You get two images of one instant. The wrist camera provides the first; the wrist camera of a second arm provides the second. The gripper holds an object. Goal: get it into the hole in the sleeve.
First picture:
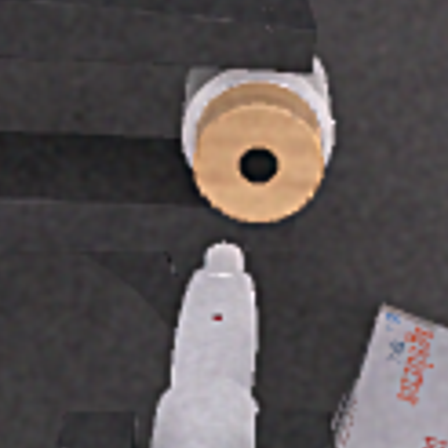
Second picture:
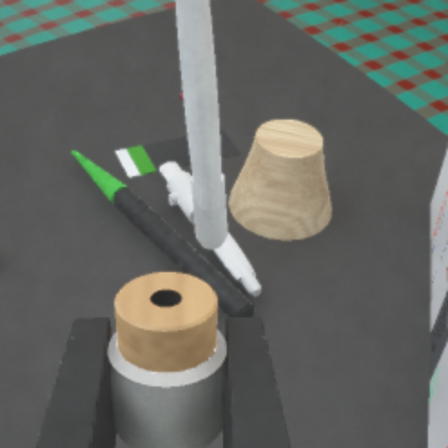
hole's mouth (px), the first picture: (258, 165)
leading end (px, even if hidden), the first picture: (224, 256)
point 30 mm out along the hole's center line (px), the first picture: (261, 293)
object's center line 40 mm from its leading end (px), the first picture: (206, 435)
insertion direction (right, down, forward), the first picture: [0.00, -0.64, 0.77]
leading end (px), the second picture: (212, 243)
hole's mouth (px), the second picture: (166, 298)
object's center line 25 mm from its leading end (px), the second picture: (197, 57)
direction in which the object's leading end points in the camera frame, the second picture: [0.08, 0.71, 0.70]
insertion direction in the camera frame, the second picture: [0.00, 0.74, 0.67]
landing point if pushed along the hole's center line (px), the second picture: (211, 311)
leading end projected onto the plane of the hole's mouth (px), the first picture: (225, 213)
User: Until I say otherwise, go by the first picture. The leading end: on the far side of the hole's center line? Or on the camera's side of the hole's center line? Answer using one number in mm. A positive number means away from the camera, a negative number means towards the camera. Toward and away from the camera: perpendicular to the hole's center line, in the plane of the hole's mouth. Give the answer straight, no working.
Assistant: 5.9
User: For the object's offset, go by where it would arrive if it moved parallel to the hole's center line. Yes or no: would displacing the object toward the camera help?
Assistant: Yes
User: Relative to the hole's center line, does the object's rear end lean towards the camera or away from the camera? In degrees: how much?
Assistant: towards, 5°
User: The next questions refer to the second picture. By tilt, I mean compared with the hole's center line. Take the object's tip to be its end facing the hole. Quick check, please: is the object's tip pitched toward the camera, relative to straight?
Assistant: No
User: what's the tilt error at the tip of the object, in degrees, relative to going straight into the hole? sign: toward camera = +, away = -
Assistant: -2°
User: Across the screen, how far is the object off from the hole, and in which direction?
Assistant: 6.2 mm to the right
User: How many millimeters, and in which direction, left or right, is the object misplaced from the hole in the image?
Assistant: 6.2 mm, right
